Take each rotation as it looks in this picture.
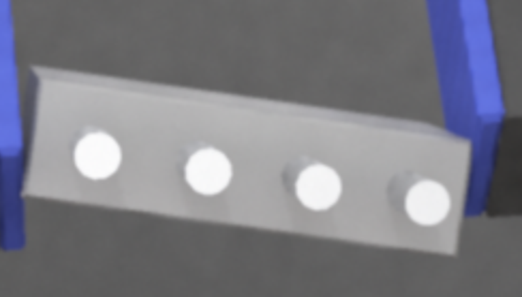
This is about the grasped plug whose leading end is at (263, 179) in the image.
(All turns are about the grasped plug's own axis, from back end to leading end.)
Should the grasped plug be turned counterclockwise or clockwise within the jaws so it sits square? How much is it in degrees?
12° counterclockwise
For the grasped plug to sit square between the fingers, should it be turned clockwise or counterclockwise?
counterclockwise
